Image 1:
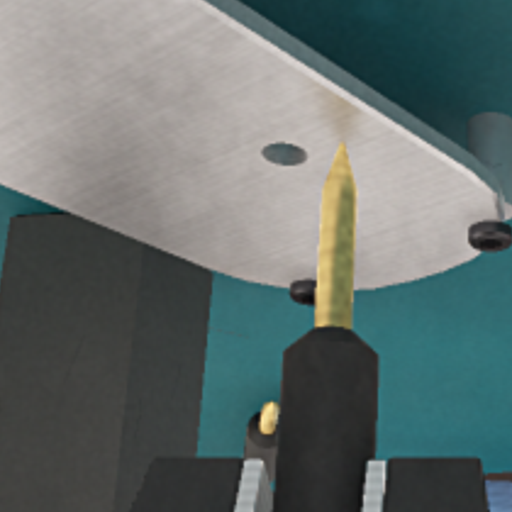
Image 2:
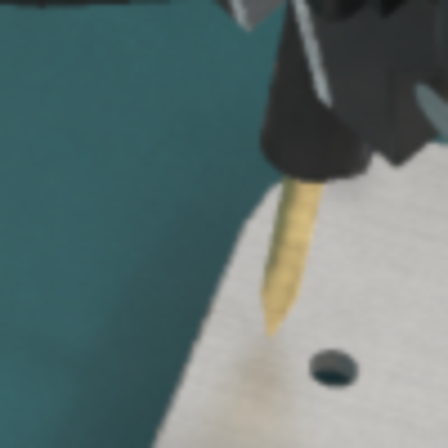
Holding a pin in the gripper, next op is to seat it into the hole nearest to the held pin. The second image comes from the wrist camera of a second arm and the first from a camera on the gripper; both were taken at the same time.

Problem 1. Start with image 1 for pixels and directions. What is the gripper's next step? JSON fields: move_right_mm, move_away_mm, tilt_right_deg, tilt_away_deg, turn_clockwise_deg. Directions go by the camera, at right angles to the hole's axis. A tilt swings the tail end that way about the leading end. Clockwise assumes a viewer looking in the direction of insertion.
{"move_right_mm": -4.8, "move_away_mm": 3.1, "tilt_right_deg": 0, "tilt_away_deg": 0, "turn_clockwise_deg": 0}
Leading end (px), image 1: (342, 144)
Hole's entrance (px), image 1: (284, 154)
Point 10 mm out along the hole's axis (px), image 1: (277, 260)
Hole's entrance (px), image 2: (333, 368)
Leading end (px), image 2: (270, 335)
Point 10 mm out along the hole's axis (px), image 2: (357, 273)
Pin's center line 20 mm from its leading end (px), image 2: (314, 134)
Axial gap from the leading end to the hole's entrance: 0 mm
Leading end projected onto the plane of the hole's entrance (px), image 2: (269, 336)
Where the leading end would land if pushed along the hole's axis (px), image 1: (342, 142)
